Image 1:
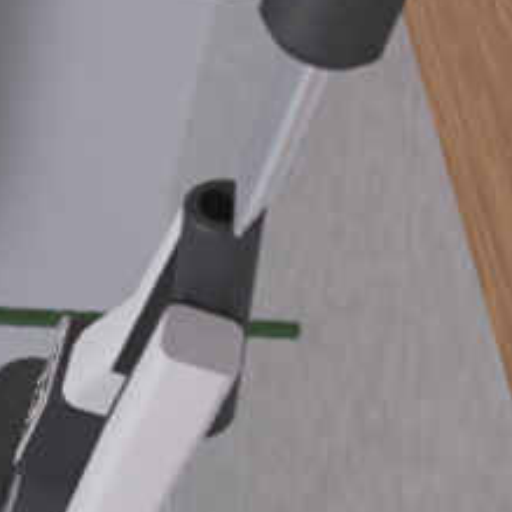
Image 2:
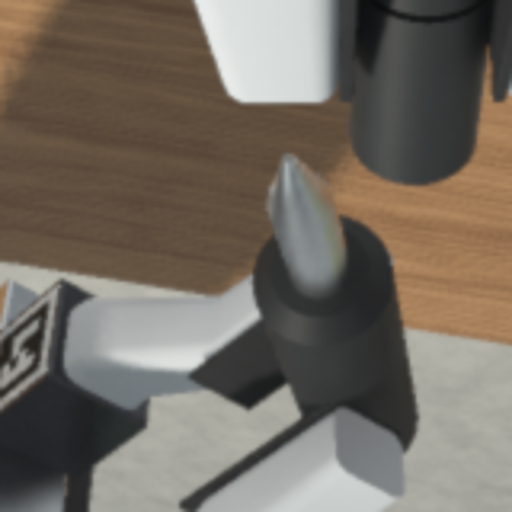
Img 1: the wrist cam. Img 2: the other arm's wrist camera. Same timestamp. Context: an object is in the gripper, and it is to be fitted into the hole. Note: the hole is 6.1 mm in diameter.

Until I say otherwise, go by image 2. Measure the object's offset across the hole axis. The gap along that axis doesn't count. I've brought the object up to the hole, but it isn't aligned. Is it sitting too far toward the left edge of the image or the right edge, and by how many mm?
The left edge, 9.3 mm
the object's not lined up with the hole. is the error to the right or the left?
to the left
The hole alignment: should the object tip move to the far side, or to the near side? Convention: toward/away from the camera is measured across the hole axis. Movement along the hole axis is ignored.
near side
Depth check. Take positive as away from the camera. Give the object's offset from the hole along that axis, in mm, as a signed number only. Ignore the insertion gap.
+1.4
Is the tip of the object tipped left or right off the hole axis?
left
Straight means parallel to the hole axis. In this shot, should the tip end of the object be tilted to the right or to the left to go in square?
It should be tilted to the right.
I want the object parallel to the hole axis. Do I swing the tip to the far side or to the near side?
far side
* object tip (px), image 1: (237, 233)
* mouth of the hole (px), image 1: (225, 204)
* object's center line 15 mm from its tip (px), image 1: (286, 114)
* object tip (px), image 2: (287, 157)
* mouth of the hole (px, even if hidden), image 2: (412, 138)
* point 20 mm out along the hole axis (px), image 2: (401, 289)
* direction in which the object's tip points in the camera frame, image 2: [-0.11, -0.43, -0.89]
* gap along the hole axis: 4.4 mm
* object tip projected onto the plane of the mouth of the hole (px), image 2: (286, 120)
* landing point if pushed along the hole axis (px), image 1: (232, 265)
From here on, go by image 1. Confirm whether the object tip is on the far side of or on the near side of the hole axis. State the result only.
near side
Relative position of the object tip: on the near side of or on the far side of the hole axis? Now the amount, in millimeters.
9.3 mm to the near side
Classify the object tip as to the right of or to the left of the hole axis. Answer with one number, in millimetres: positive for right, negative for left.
+1.7
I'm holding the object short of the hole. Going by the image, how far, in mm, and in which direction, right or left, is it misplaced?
1.7 mm, right
